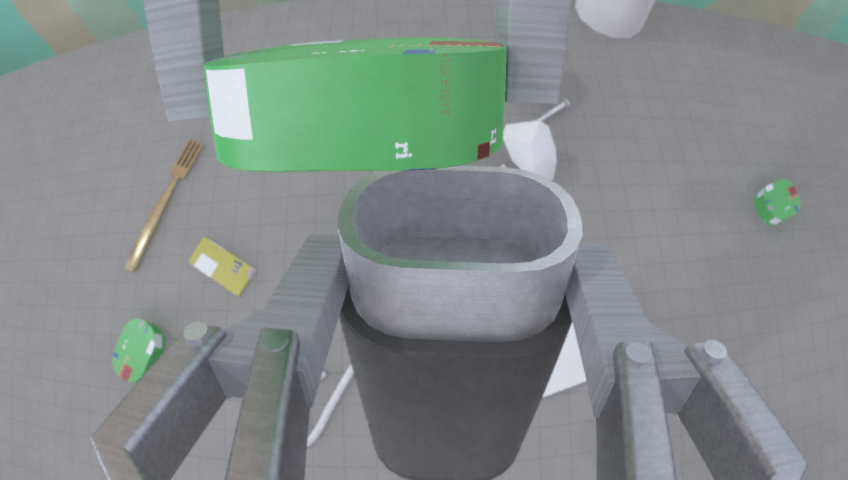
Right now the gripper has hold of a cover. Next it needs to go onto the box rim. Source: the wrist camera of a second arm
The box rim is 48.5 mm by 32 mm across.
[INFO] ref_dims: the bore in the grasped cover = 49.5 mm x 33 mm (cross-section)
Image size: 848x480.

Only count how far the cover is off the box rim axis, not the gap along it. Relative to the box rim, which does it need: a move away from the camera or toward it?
toward
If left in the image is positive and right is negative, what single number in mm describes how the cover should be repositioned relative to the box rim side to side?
-19.1 mm
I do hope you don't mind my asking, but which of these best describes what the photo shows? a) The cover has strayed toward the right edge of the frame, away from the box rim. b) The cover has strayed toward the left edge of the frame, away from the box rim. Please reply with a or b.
b
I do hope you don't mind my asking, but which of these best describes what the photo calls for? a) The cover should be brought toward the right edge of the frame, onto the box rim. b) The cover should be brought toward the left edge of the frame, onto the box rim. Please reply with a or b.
a
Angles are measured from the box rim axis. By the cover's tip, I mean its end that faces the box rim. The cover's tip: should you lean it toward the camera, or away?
away
